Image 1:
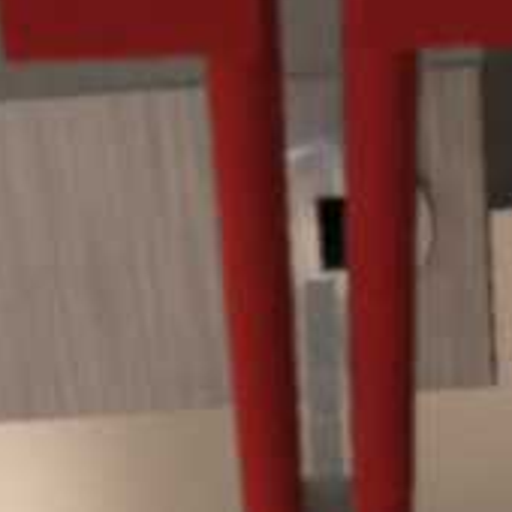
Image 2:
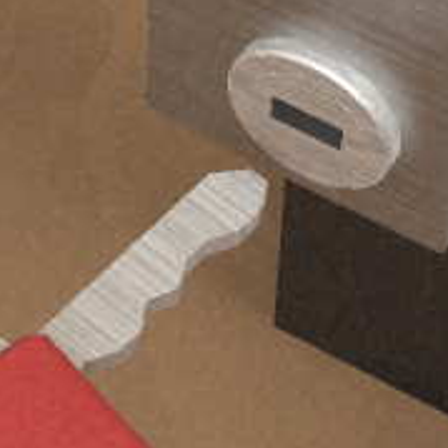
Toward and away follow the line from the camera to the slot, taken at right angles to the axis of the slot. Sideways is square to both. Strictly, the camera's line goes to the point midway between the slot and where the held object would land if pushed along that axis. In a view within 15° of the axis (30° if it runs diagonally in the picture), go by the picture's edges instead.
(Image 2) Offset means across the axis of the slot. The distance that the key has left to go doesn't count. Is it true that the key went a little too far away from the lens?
No

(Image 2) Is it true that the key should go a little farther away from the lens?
Yes

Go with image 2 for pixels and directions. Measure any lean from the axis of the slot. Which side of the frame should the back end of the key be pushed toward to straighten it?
Right
